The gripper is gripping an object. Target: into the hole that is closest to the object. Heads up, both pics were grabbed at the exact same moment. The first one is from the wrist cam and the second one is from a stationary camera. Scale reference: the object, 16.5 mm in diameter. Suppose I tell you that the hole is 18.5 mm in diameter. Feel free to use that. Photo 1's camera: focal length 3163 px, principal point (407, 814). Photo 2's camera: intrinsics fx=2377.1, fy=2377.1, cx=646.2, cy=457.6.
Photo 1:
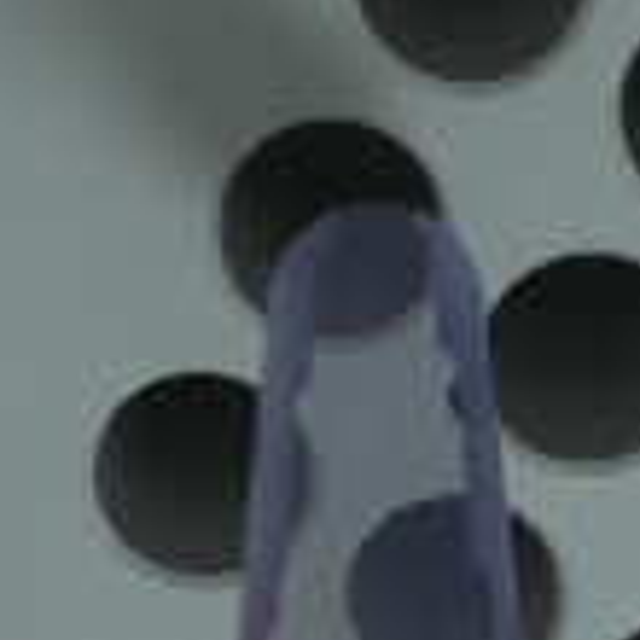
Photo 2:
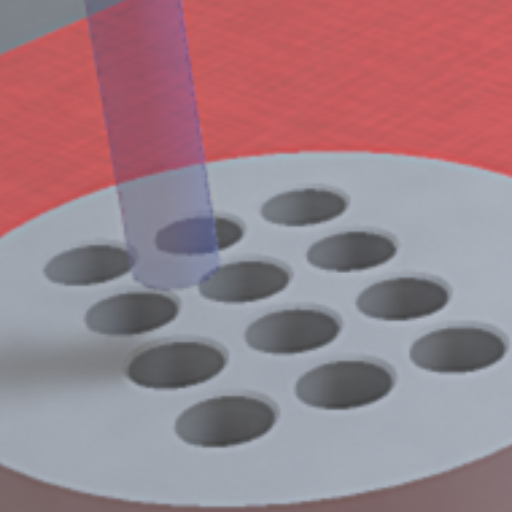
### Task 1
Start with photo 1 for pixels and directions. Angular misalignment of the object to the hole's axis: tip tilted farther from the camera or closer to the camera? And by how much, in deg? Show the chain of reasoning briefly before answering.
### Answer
If it were straight, the object would be seen about 19° from end-on
It's seen about 18° from end-on
Its rear end leans 19 - 18 = 1° closer to the camera, so its tip points farther from the camera
Answer: farther, 1 degree
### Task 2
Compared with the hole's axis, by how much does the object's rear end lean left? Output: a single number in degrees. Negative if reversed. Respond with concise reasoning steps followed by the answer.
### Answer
Tip at (376, 305)
50 mm back along its center line: (378, 551)
If it were straight, that would be at (380, 567)
The difference has a component of 1.8 px left
At about 16.1 px/mm, that's 1.8 / 16.1 = 0.1 mm
Its rear end leans asin(0.1 / 50) = 0° that way
Answer: 0
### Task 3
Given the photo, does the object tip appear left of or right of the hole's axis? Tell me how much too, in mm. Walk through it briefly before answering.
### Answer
Tip at (376, 305), hole at (330, 234)
Gap along the axis ≈ 17.8 mm
Pushed straight in, it lands at (375, 234)
Its miss has a component of 44.8 px right
Scale that way ≈ 12.33 px/mm
Offset = 44.8 / 12.33 = 3.6 mm
Answer: right, 3.6 mm
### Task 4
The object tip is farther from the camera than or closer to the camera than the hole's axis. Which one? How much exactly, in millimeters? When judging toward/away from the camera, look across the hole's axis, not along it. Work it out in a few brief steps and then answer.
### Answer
Photo 1: tip at (376, 305), hole at (330, 234)
Photo 2: tip at (176, 271), hole at (175, 361)
Let g be the gap along the axis, d the offset away from photo 1's camera, and s the offset to the right in photo 1
s ≈ 3.6 mm
In photo 1 it looks 5.2 mm out along the axis: 0.3 g + 0.95 d - 0.02 s = 5.2
In photo 2 it looks 16.7 mm out along the axis: 0.87 g - 0.35 d + 0.35 s = 16.7
Solving: g = 17.7 mm, d = 0.0 mm
Answer: 0.0 mm
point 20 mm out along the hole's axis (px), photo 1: (328, 315)
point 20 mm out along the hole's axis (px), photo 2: (162, 269)
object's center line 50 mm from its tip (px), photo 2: (136, 21)
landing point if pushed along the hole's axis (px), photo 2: (188, 353)
